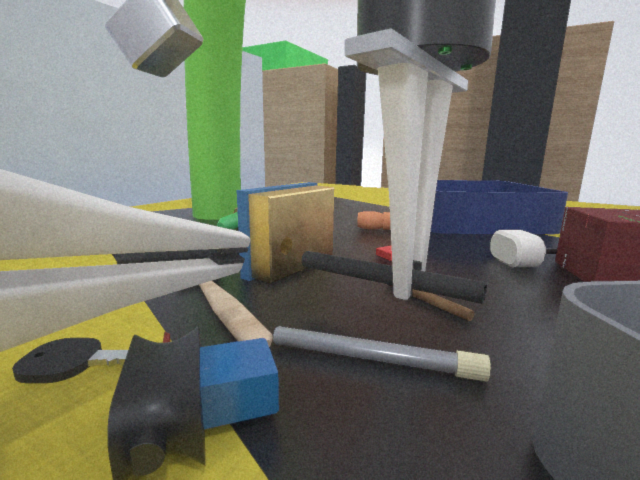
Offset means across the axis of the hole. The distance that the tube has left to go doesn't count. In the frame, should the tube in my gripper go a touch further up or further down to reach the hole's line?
up
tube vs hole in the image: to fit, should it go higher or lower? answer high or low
high
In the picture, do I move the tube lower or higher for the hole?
Move it higher in the picture.
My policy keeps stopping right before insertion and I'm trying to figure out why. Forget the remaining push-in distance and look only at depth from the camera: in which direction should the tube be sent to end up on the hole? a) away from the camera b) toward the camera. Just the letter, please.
a
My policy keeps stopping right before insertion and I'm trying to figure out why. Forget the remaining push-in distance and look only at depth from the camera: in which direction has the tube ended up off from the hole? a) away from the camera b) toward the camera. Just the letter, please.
b
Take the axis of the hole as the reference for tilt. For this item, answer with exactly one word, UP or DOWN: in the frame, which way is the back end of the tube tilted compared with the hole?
UP
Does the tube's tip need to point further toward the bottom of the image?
No
